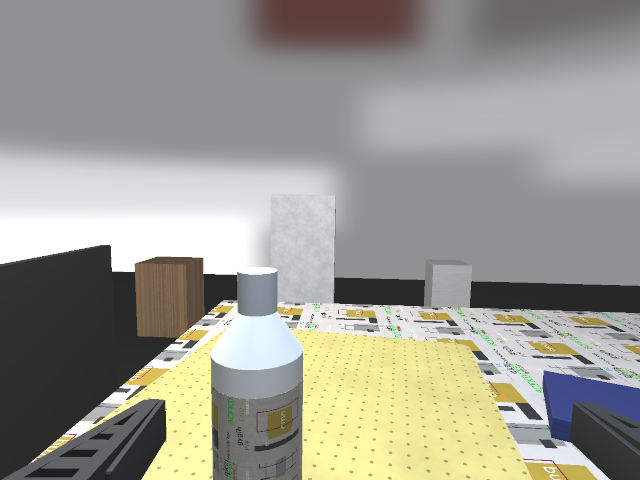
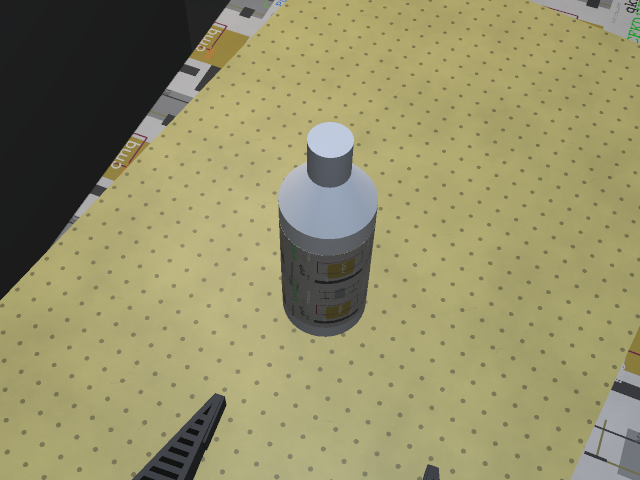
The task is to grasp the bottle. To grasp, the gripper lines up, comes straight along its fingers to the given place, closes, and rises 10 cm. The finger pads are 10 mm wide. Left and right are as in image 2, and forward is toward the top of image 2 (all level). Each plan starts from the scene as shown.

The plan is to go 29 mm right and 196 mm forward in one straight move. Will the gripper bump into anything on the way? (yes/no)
no

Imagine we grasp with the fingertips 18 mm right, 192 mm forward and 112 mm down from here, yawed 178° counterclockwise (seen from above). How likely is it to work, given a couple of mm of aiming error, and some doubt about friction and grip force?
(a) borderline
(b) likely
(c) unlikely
a

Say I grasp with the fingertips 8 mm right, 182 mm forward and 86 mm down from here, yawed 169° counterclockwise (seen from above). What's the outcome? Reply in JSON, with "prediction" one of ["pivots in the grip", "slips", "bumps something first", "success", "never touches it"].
{"prediction": "success"}

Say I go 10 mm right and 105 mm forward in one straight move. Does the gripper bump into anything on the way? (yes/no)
no
